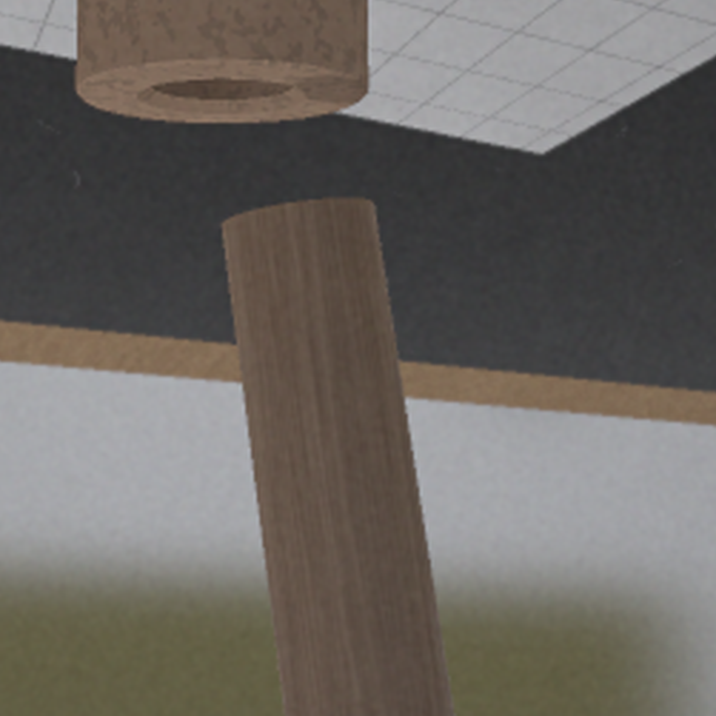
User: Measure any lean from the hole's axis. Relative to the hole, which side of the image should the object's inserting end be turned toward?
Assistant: Right
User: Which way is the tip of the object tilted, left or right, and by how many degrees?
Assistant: Left, 7 degrees
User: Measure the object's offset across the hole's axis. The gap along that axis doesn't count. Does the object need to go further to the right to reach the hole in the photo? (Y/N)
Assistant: N
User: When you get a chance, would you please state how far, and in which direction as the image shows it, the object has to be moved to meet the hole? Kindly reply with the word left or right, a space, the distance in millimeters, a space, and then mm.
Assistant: left 7 mm
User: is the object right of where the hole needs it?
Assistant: yes
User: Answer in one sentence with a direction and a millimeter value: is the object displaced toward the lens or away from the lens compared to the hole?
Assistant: It is displaced 7 mm toward the lens.
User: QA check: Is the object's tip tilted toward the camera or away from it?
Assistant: The tip is tilted 5° away from the camera.
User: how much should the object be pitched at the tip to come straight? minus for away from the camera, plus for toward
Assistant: +5°
